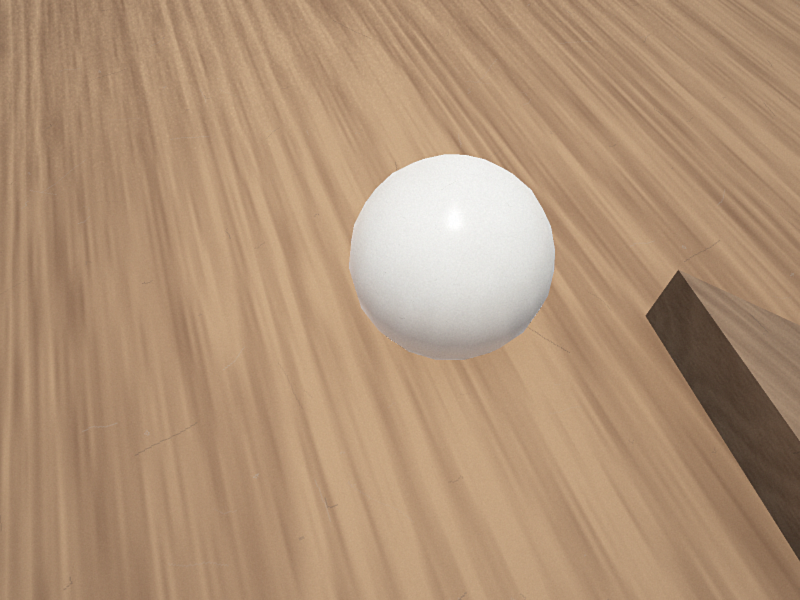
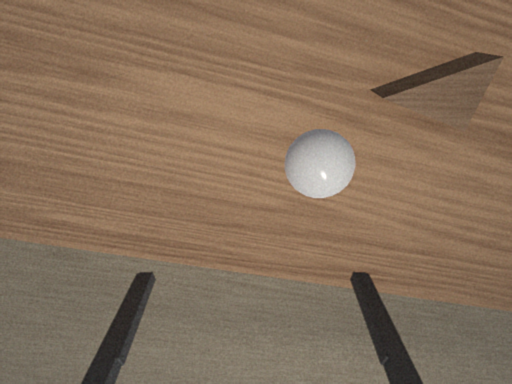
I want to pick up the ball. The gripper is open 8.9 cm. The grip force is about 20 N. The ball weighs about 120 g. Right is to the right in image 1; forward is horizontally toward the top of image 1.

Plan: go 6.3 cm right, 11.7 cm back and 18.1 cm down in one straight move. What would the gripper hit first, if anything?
The ball
